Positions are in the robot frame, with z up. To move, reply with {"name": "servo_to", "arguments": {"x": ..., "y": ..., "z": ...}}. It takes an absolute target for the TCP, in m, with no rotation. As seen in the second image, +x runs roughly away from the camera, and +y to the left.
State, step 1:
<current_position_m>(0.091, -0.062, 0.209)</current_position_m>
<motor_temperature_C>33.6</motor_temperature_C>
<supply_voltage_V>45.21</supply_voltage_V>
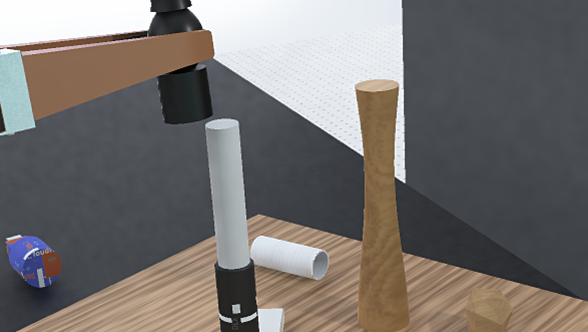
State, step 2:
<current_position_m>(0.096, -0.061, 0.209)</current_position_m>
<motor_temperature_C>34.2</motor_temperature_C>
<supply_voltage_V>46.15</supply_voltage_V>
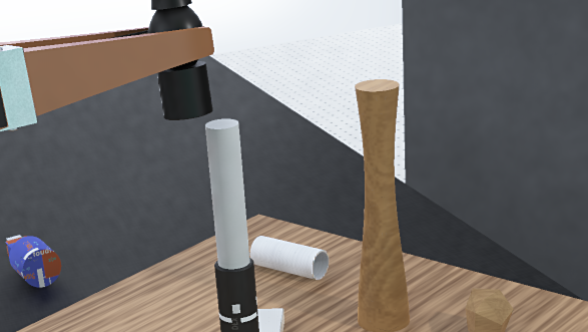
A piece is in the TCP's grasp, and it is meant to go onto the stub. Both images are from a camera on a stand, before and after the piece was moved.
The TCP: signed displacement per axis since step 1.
(0.005, 0.001, 0.000)

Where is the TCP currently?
(0.096, -0.061, 0.209)
